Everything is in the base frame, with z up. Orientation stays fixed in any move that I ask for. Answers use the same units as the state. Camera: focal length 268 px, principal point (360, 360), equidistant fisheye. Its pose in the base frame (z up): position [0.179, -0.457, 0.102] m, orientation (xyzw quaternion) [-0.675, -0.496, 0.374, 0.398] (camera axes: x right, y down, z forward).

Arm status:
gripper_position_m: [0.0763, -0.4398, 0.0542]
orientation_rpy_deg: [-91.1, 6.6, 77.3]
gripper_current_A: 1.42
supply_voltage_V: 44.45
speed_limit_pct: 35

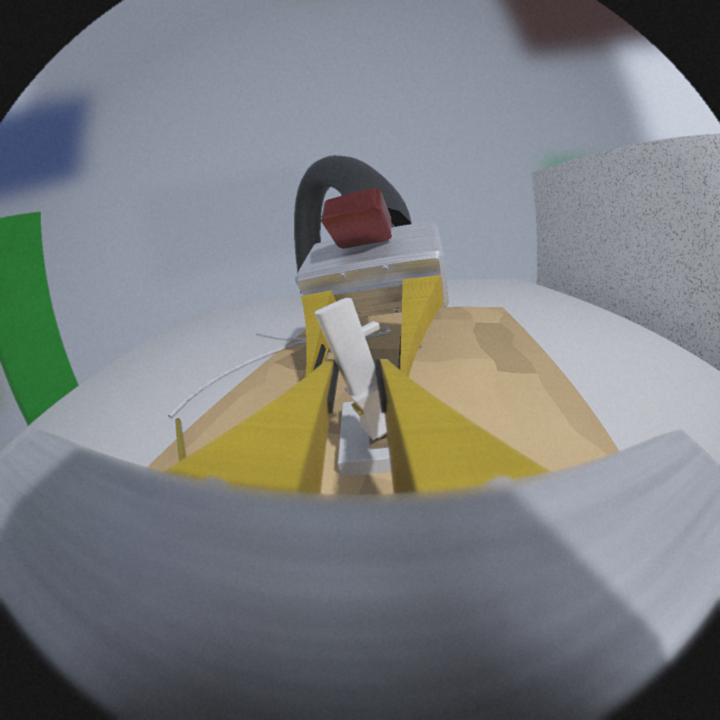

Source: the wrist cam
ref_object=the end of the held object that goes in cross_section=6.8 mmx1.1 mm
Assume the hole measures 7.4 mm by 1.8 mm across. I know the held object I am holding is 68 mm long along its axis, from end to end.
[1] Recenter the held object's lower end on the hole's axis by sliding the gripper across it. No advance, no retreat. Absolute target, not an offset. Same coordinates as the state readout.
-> [0.0761, -0.4400, 0.0542]
